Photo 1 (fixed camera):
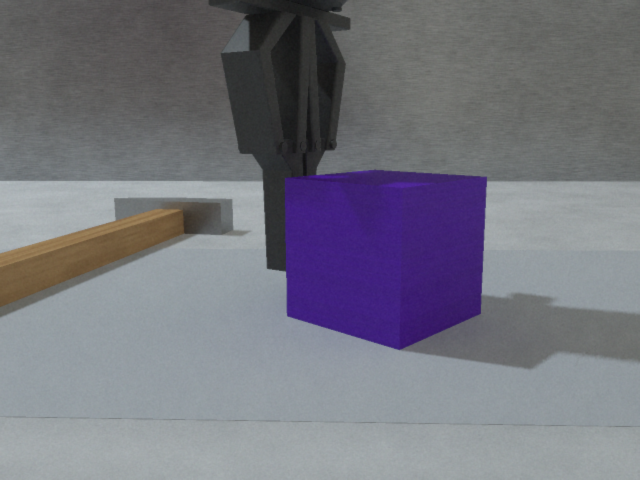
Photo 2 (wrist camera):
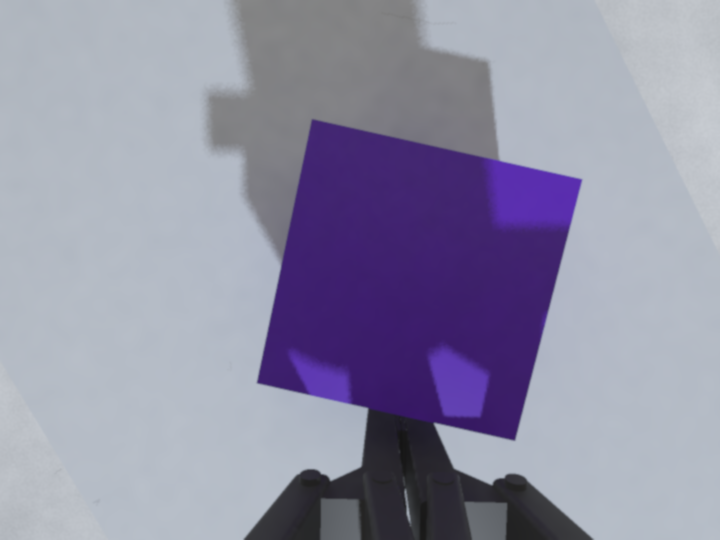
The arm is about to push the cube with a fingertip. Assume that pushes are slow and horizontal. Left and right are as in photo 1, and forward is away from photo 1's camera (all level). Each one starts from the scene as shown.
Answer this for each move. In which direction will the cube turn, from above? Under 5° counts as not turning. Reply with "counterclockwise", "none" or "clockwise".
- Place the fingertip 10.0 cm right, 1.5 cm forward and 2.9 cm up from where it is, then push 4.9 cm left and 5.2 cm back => clockwise
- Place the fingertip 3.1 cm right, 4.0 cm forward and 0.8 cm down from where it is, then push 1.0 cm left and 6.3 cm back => counterclockwise
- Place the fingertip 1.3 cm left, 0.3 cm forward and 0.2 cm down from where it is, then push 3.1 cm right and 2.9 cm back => counterclockwise
